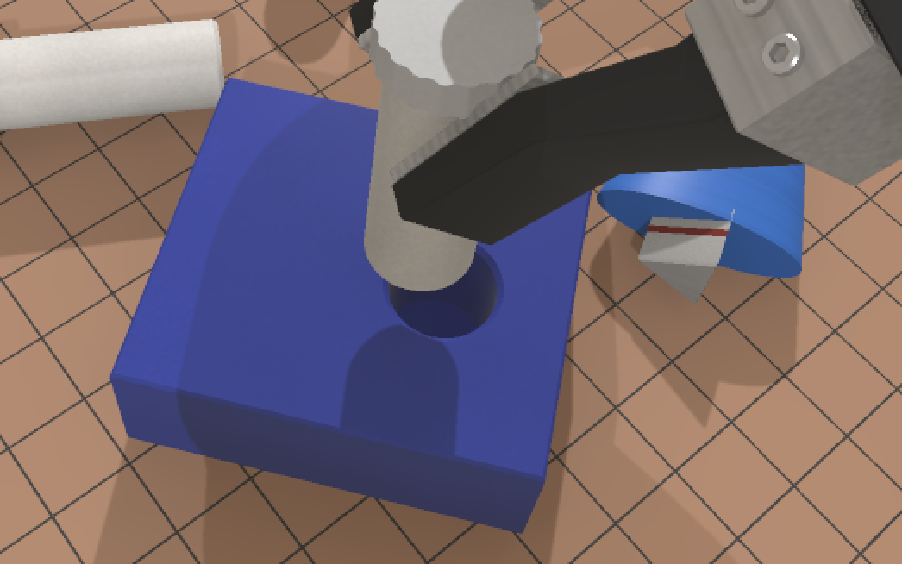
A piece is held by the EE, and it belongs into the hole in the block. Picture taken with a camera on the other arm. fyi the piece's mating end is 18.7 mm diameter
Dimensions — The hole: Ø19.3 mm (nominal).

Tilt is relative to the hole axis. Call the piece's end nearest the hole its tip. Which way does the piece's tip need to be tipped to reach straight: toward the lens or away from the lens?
Away from the lens, by 4°.
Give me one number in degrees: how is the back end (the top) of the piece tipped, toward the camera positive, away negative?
-4°
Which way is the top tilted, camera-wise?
Away from the camera.
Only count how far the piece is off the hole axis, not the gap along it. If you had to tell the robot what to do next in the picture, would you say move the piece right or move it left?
I'd say move it right.
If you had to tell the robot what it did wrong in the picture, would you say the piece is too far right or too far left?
I'd say it's too far left.
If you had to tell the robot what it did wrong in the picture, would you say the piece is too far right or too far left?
I'd say it's too far left.
